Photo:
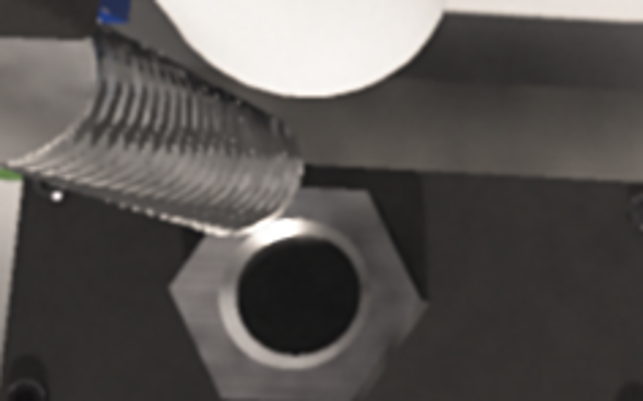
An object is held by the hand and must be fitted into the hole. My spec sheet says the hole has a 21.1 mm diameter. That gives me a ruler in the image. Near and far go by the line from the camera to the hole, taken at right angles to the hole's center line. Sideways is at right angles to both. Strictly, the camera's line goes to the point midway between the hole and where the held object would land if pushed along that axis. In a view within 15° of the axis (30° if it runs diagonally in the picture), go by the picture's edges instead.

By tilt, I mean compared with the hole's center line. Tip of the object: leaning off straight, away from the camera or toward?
Toward
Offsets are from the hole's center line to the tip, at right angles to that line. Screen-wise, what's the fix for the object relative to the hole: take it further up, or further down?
Take it further down on the screen.
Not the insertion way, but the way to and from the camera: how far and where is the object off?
6 mm too far from the camera
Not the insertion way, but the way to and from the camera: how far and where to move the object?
6 mm closer to the camera
